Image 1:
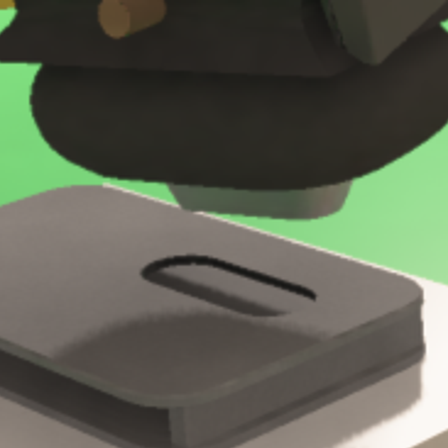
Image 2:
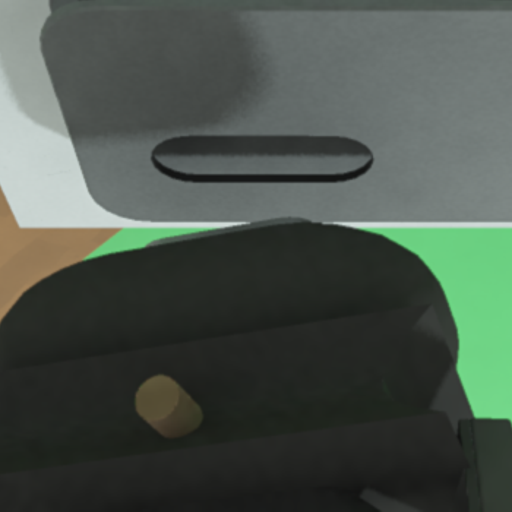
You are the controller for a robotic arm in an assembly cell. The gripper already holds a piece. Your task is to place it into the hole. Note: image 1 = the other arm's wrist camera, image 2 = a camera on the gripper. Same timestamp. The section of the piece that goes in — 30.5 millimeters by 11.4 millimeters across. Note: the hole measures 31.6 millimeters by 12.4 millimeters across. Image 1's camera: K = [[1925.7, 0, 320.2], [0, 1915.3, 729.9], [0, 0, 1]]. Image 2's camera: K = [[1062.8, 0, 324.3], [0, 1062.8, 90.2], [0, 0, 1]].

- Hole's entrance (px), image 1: [226, 284]
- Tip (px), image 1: [259, 205]
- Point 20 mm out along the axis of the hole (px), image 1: [213, 144]
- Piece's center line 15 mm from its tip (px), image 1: [246, 95]
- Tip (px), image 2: [231, 243]
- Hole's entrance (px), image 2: [262, 160]
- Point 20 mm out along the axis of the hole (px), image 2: [257, 289]
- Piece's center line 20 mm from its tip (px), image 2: [231, 383]
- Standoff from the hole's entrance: 11.3 mm
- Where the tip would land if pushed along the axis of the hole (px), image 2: [234, 174]
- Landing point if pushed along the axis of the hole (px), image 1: [266, 282]

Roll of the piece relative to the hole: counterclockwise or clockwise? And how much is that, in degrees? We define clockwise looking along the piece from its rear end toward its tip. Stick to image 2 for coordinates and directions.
14 deg counterclockwise

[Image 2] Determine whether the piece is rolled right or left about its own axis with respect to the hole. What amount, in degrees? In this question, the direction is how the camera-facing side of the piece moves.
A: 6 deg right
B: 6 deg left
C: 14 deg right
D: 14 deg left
D

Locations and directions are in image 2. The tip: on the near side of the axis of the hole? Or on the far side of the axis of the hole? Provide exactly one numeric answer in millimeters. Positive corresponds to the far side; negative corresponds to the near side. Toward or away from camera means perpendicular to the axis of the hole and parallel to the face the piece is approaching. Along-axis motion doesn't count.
4.2

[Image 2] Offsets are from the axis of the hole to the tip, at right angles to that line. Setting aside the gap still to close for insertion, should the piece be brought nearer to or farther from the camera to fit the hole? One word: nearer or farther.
nearer

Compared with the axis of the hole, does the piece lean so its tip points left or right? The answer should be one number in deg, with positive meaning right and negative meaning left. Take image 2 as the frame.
-3

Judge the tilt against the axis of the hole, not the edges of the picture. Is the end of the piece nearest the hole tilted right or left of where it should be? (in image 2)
left
